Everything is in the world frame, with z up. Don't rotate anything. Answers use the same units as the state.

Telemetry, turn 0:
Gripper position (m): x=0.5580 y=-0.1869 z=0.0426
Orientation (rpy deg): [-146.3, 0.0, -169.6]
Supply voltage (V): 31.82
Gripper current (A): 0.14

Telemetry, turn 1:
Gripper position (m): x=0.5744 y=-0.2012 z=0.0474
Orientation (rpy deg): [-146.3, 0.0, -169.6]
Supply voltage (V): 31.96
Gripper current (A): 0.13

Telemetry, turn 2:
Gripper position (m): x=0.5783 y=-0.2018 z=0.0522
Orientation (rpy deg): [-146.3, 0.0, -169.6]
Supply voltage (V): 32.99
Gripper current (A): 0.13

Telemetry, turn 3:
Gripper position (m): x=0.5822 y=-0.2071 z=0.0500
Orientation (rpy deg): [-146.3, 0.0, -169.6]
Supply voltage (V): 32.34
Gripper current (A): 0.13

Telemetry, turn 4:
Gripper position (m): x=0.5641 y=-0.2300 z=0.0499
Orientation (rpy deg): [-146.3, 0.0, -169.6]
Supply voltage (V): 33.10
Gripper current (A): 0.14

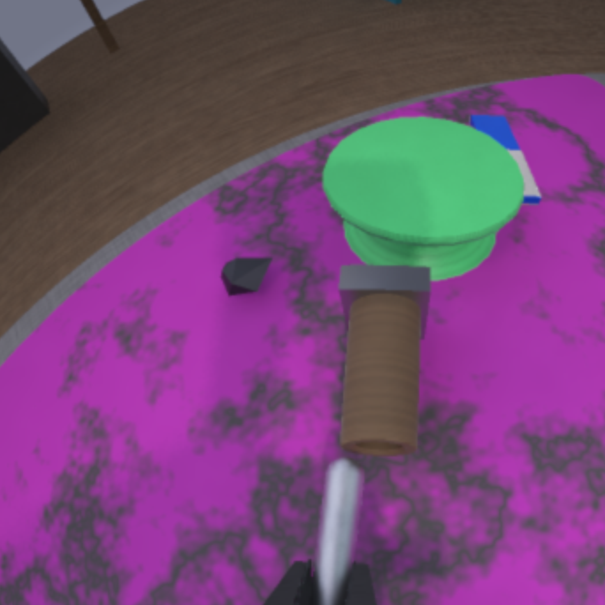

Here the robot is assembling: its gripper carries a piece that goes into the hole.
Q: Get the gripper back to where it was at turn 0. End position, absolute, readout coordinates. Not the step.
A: x=0.5580 y=-0.1869 z=0.0426
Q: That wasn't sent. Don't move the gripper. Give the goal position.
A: x=0.5641 y=-0.2300 z=0.0499
